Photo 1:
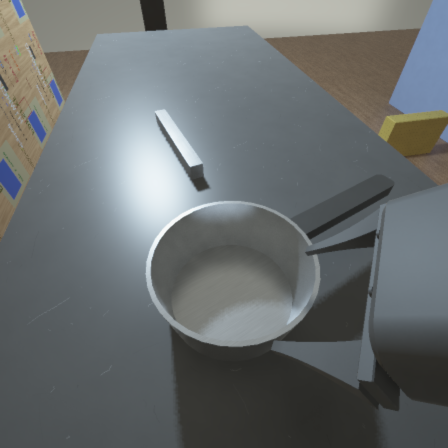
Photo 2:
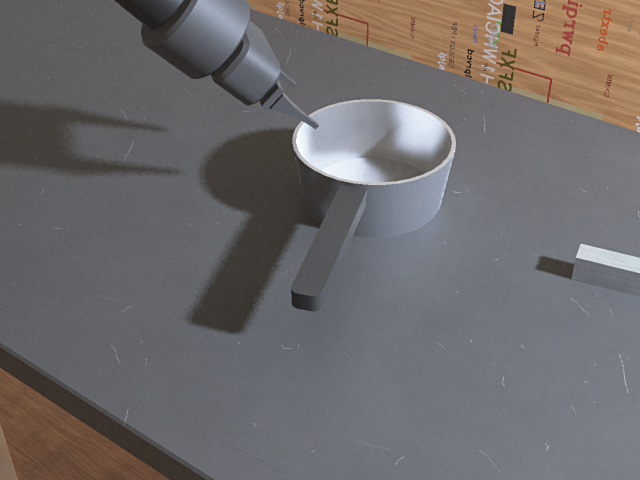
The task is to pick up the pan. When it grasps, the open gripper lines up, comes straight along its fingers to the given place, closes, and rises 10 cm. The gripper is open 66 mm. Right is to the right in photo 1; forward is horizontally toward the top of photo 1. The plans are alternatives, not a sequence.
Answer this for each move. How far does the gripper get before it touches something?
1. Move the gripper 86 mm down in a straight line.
About 34 mm
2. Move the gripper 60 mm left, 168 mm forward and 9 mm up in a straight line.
All the way
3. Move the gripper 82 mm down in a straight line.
About 34 mm
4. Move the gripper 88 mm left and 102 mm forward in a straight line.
All the way
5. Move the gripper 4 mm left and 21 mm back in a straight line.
All the way
